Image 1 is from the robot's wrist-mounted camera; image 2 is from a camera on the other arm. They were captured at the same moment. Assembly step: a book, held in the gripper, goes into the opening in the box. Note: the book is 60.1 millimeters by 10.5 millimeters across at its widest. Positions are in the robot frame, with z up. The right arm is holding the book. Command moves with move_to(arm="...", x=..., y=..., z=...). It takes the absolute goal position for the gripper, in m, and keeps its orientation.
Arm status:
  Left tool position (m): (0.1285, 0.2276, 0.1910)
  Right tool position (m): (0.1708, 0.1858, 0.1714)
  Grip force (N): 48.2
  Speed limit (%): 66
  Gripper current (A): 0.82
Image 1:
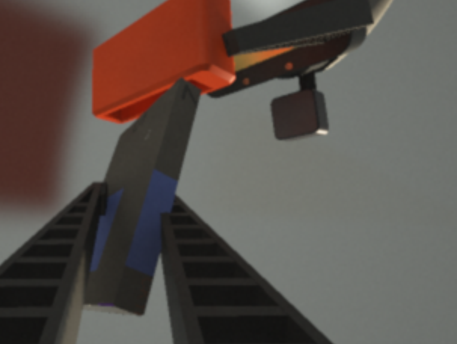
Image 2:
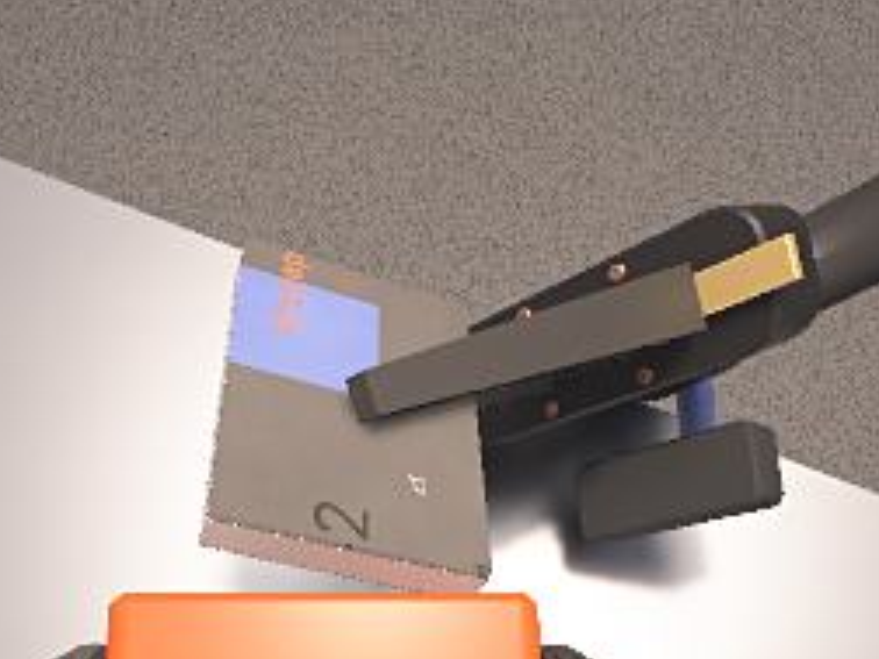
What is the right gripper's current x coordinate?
0.1708 m
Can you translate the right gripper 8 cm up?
move_to(arm="right", x=0.1708, y=0.1858, z=0.2514)
